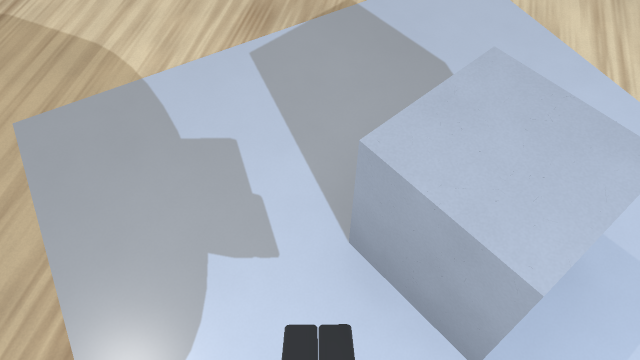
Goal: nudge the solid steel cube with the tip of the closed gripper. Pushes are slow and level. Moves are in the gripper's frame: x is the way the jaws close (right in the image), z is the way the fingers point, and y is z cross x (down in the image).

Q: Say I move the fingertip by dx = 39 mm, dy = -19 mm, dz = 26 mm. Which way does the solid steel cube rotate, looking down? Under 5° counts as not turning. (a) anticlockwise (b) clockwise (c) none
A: c

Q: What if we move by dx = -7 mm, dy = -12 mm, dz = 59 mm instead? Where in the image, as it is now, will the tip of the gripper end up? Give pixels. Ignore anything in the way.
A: (297, 216)

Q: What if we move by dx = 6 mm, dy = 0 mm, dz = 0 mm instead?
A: (340, 345)
